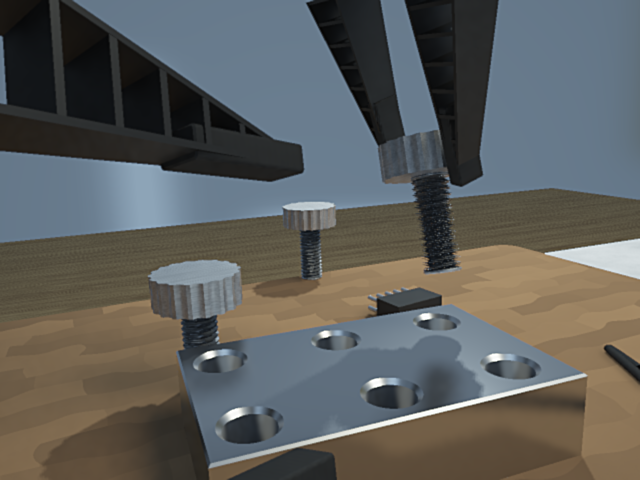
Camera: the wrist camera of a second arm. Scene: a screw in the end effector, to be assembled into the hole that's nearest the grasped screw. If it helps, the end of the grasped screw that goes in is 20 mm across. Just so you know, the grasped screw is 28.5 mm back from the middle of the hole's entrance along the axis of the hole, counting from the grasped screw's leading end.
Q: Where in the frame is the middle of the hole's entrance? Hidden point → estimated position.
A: (436, 321)

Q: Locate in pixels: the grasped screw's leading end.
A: (442, 271)

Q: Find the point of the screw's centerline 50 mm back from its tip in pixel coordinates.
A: (429, 174)

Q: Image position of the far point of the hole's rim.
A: (436, 314)

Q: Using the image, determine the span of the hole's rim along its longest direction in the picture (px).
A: 40 px

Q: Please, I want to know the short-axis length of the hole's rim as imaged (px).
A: 14 px

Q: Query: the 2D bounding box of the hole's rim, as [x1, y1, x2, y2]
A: [416, 314, 456, 329]

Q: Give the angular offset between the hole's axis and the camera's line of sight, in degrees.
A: 69°

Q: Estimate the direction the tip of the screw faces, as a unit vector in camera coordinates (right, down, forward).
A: [0.13, 0.99, -0.03]

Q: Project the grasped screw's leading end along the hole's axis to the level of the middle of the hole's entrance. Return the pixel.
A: (441, 324)

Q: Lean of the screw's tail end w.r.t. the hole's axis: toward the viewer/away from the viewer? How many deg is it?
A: away, 13°

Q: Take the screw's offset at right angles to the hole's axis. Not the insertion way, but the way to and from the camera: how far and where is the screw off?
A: 3.9 mm too close to the camera

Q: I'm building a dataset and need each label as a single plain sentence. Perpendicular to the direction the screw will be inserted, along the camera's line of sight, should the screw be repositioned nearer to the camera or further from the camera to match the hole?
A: It should be repositioned further from the camera.

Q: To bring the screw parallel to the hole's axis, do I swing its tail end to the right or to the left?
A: right

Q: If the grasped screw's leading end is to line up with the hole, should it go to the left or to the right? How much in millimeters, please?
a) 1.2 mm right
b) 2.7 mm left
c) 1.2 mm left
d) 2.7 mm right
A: b

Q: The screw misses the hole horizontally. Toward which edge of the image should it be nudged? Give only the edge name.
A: left
